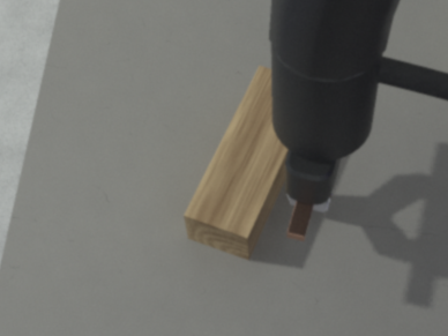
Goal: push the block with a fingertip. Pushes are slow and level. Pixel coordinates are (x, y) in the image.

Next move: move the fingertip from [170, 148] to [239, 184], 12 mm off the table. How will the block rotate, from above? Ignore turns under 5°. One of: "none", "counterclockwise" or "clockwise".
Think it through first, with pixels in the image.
In the image, it goes mostly right.
The center of mass is at [254, 159].
The push's line passes below the center of mass.
Pushing right, below the center of mass, turns it counterclockwise.
Answer: counterclockwise
